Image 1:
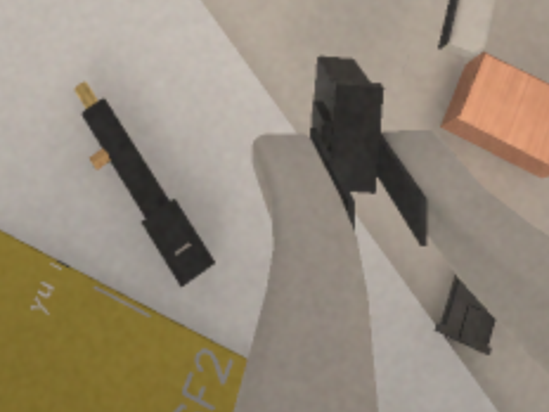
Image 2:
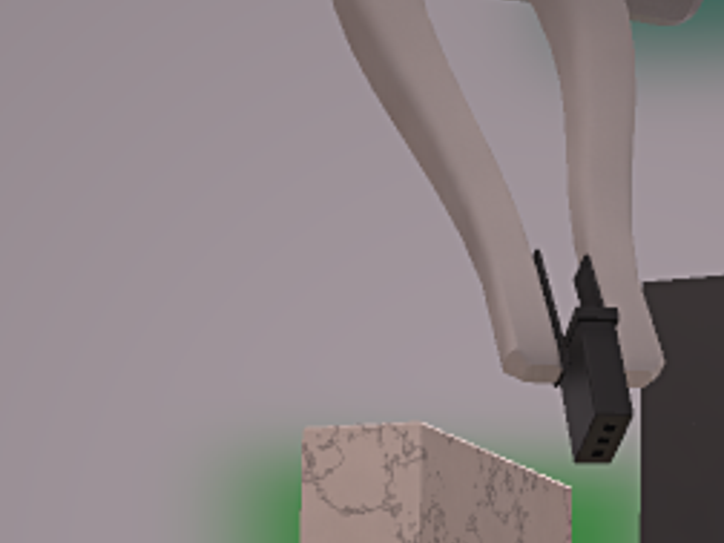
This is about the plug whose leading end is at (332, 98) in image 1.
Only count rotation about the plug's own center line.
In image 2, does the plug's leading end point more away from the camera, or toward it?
Toward
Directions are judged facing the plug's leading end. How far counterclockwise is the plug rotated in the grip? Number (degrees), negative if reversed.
6
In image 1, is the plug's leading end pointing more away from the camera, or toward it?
Away
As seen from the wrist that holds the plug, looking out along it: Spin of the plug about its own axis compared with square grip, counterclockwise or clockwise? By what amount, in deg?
Clockwise, 6 degrees
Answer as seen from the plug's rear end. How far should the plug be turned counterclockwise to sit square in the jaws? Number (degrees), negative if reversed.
6
